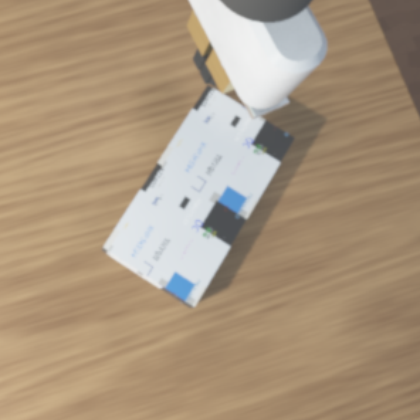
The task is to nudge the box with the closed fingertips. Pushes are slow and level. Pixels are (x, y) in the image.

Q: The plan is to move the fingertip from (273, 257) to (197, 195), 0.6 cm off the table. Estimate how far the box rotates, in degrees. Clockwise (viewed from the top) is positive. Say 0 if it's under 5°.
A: 0
